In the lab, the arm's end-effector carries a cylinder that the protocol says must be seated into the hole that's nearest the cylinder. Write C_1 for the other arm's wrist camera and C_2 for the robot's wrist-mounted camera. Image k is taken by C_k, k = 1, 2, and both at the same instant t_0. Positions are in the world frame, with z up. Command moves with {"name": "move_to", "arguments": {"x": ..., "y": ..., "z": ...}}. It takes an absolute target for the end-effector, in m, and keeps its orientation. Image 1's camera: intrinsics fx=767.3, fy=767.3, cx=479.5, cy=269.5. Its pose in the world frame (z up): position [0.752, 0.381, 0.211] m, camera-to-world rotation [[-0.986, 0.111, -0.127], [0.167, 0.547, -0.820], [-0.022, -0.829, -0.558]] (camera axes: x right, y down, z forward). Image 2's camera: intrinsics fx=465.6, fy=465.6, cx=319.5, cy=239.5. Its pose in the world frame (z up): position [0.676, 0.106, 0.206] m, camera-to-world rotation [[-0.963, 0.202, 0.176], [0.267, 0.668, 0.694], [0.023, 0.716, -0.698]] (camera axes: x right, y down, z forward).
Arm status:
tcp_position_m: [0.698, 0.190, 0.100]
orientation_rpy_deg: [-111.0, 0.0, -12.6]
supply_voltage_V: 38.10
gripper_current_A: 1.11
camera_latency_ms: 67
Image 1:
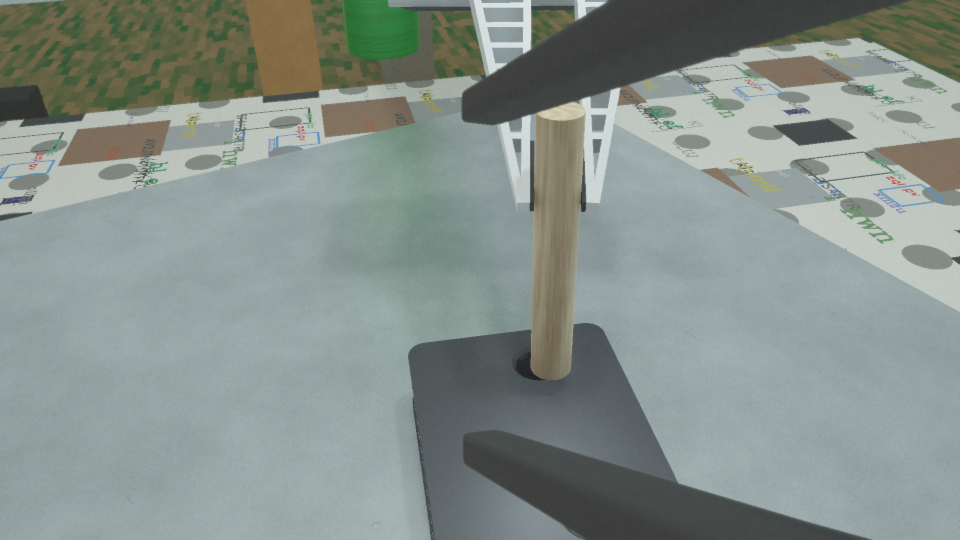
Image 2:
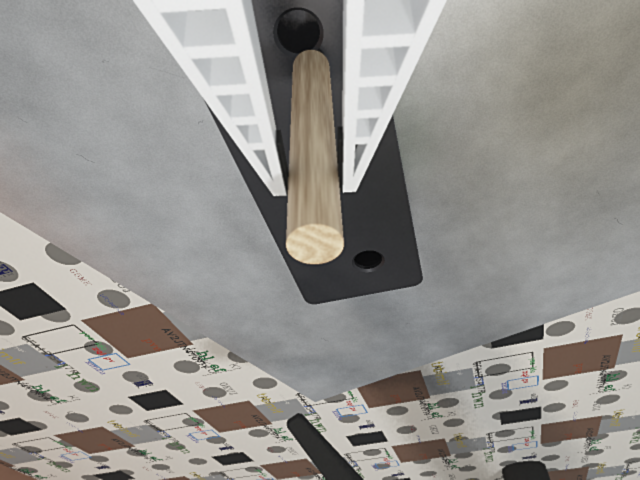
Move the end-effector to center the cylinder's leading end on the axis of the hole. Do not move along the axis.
{"name": "move_to", "arguments": {"x": 0.700, "y": 0.179, "z": 0.100}}

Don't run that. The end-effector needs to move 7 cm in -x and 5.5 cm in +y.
{"name": "move_to", "arguments": {"x": 0.628, "y": 0.245, "z": 0.100}}
